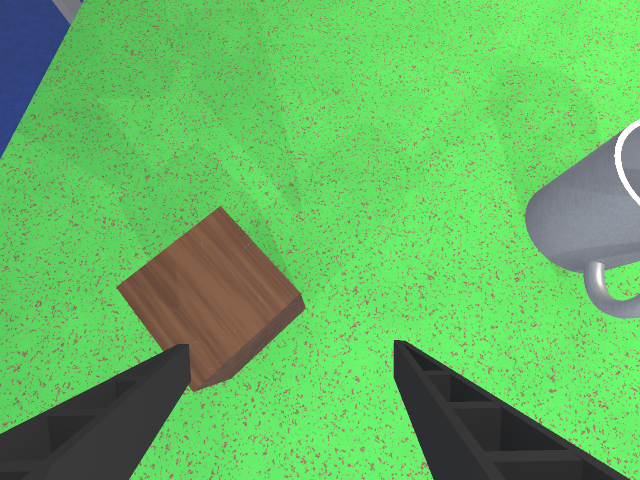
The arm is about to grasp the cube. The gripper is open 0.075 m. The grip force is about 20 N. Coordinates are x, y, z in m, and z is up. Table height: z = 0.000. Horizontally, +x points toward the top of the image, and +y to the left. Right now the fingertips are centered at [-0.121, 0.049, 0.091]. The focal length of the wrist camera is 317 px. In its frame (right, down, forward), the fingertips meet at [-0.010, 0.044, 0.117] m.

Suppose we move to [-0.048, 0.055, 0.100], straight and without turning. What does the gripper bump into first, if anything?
Nothing

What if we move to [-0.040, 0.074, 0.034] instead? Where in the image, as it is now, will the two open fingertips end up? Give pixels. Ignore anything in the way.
[202, 217] and [322, 216]

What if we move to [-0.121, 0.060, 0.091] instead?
[159, 362] and [363, 358]
